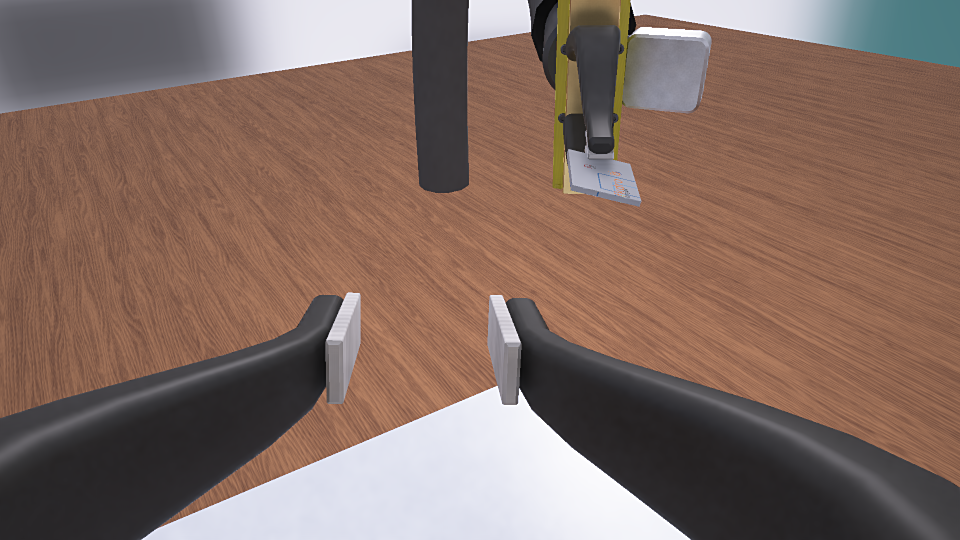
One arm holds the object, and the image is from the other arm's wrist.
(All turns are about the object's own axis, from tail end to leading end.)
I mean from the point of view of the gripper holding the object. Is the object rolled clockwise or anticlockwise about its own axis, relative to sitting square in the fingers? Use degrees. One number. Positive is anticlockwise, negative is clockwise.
+15
